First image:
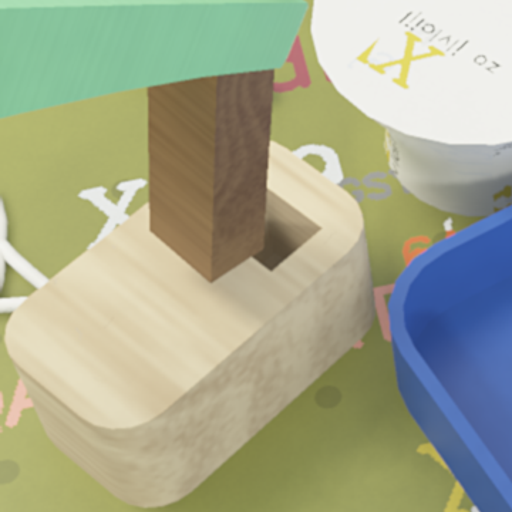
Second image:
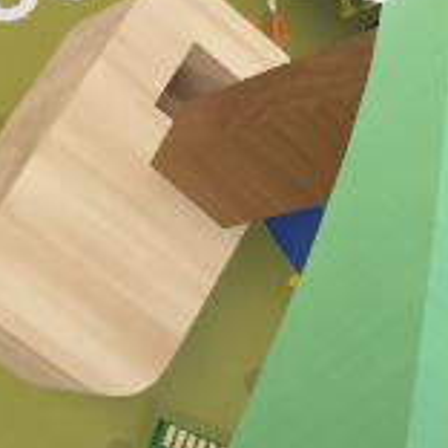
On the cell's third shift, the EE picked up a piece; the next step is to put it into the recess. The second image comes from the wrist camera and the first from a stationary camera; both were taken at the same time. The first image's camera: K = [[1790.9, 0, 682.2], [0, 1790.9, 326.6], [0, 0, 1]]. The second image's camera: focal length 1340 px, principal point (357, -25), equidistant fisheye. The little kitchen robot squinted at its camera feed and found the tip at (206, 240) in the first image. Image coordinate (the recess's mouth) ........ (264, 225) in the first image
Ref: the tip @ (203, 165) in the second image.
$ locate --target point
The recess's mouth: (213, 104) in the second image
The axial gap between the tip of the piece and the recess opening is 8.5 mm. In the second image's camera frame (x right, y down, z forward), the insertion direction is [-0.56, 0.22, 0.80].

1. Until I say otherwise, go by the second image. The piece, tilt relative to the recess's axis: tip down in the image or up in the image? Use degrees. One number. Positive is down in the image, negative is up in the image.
+3
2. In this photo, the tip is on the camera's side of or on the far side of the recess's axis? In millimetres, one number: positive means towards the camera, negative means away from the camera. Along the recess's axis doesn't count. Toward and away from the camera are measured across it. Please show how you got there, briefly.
The second image: tip at (203, 165), recess at (213, 104)
The first image: tip at (206, 240), recess at (264, 225)
Let g be the gap along the axis, d the offset away from the second image's camera, and s the offset downward in the second image
s ≈ 8.0 mm
In the second image it looks -3.7 mm out along the axis: 0.49 g + 0.87 d - 0.04 s = -3.7
In the first image it looks -0.4 mm out along the axis: 0.61 g - 0.09 d - 0.79 s = -0.4
Solving: g = 8.4 mm, d = -8.6 mm
Answer: +8.6
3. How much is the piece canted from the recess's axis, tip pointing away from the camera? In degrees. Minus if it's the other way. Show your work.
If it were straight, the piece would be seen about 28° from end-on
It's seen about 38° from end-on
Its tail end leans 38 - 28 = 10° away from the camera, so its tip points towards the camera
Answer: -10
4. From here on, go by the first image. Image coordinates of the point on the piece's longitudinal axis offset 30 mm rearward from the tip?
(209, 112)
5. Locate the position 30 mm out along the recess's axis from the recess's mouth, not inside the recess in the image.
(239, 111)
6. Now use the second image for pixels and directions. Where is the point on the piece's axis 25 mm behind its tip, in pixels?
(321, 127)
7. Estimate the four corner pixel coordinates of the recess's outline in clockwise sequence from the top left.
(194, 40), (270, 104), (232, 168), (153, 105)
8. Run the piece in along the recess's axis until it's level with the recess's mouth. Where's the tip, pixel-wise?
(175, 171)
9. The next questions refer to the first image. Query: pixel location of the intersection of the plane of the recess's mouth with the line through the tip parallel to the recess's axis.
(214, 270)
